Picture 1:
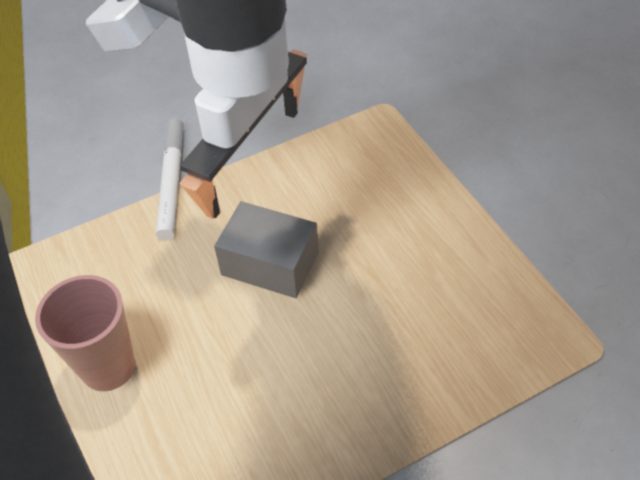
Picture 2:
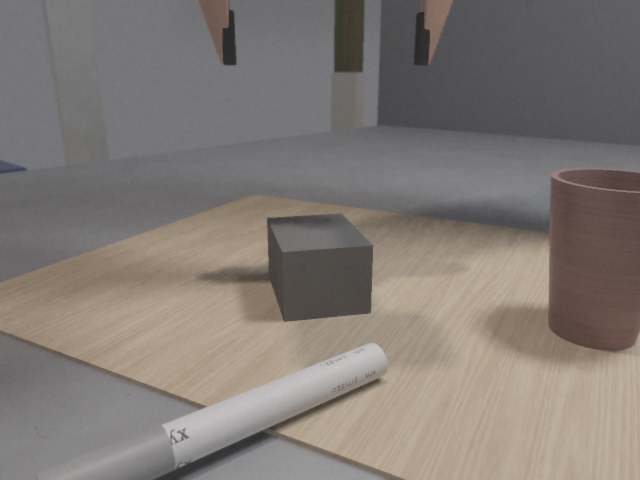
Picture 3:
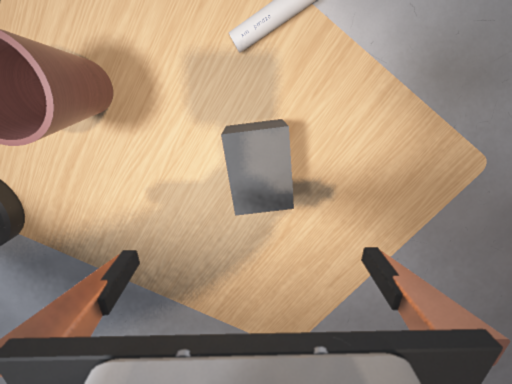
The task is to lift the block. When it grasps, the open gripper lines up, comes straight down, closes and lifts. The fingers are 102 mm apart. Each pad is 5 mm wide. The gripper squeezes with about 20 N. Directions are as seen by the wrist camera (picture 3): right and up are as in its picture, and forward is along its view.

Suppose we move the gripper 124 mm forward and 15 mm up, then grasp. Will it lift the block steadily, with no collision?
No

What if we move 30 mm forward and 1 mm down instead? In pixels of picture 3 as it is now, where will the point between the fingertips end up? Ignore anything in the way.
(252, 243)

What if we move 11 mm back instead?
(251, 262)

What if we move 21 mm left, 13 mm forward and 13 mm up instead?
(210, 223)

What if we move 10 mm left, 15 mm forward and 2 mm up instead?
(233, 242)

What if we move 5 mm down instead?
(251, 267)

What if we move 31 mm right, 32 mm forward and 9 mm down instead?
(305, 255)

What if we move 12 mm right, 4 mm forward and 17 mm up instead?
(276, 216)

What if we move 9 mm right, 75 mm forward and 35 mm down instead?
(265, 276)
